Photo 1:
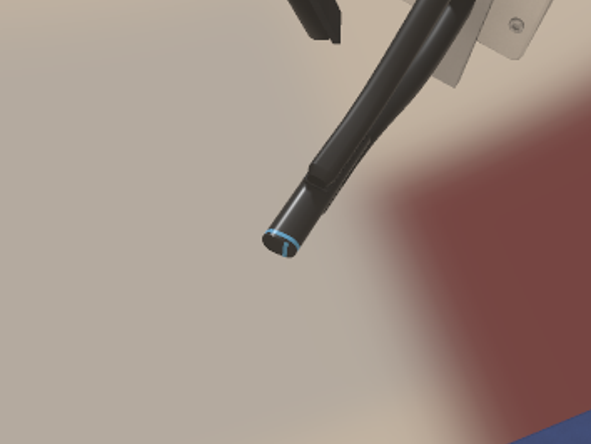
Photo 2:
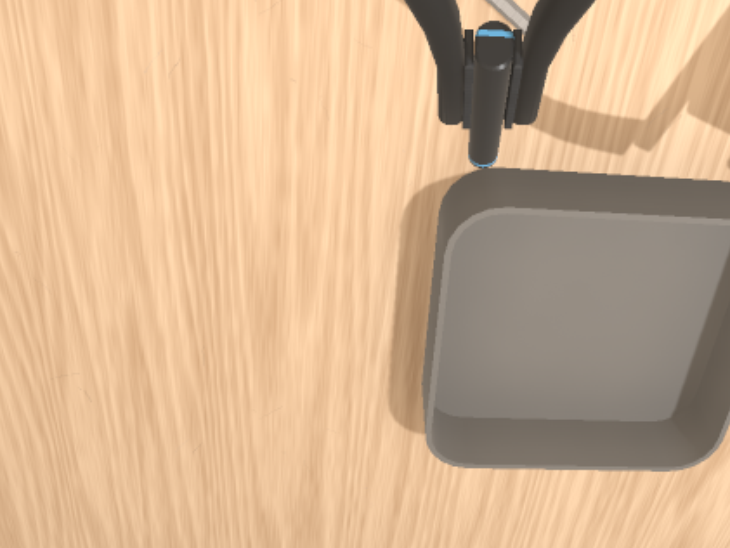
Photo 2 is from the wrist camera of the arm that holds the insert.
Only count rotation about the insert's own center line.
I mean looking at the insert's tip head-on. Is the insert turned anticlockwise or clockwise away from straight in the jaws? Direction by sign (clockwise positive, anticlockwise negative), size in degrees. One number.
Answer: -3
